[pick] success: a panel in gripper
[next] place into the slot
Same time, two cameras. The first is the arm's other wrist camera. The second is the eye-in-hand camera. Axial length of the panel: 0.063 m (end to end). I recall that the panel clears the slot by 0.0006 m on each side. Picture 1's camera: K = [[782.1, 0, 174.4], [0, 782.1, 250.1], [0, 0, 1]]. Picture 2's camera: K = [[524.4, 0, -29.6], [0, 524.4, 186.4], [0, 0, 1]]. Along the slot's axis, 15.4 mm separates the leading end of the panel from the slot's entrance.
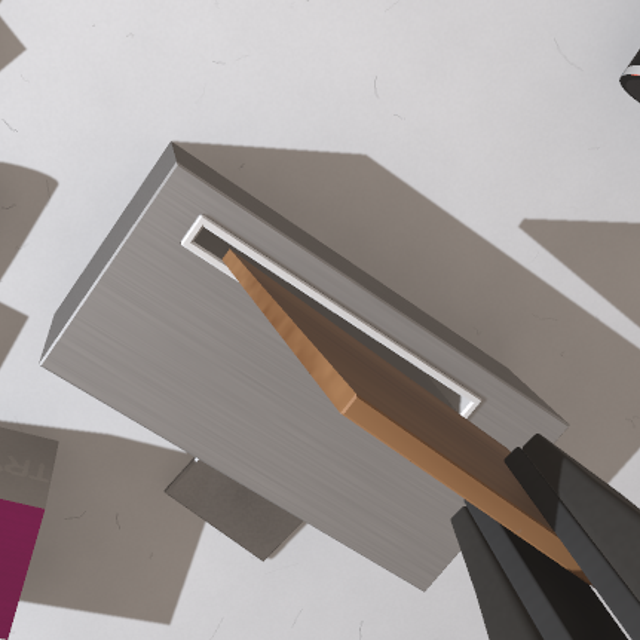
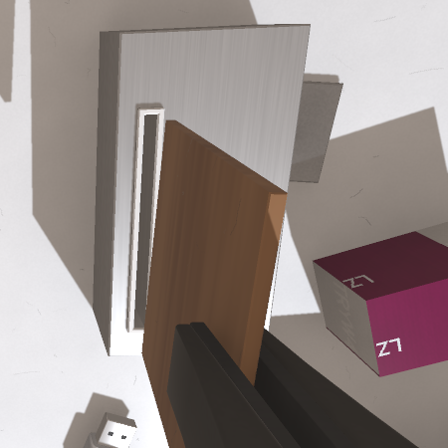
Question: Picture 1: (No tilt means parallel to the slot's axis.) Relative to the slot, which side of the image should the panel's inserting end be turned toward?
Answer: Right

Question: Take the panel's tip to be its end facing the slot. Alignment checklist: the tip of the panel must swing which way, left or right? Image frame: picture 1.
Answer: right

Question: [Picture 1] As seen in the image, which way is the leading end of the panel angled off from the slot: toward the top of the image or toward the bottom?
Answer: bottom

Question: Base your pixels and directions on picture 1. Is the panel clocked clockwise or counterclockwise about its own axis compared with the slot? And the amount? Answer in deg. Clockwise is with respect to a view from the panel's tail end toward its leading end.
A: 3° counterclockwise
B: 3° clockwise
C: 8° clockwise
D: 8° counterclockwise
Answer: B

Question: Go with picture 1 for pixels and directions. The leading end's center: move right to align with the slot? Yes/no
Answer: No
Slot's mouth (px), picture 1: [337, 325]
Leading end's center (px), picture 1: [370, 357]
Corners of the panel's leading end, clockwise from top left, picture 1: [232, 250], [503, 445], [495, 454], [224, 261]
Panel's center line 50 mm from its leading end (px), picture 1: [526, 508]
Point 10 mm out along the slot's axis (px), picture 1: [350, 345]
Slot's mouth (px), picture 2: [145, 228]
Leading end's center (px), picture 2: [157, 244]
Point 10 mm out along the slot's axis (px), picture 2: [155, 242]
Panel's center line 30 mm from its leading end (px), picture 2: [185, 299]
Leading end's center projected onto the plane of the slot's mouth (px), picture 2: [141, 222]
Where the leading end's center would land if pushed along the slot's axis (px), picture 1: [347, 326]

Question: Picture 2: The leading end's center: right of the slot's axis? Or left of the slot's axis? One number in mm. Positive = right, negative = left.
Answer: -1

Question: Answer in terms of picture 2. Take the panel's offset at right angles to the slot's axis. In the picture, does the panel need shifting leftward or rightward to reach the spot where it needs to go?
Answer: It needs shifting rightward.

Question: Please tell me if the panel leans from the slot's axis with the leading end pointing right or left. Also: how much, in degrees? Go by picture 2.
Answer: Right, 5°

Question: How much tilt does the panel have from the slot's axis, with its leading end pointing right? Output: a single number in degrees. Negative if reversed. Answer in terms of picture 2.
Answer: 5
